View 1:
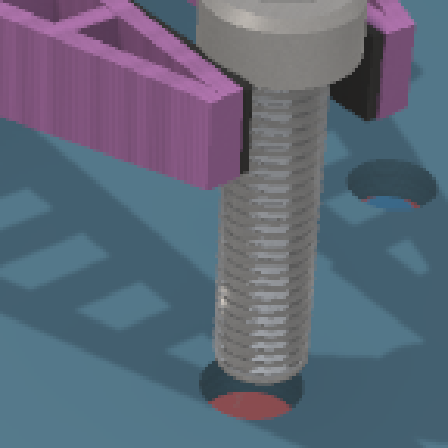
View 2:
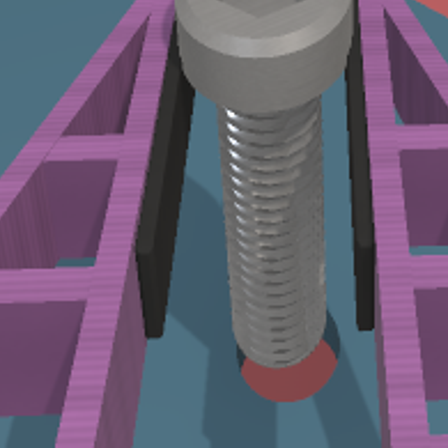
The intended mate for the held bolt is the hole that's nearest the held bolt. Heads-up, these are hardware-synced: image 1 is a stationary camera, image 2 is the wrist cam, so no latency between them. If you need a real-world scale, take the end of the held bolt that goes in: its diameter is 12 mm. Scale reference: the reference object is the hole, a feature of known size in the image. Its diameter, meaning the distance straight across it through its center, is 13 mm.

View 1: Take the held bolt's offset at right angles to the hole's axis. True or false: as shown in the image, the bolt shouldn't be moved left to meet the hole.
False
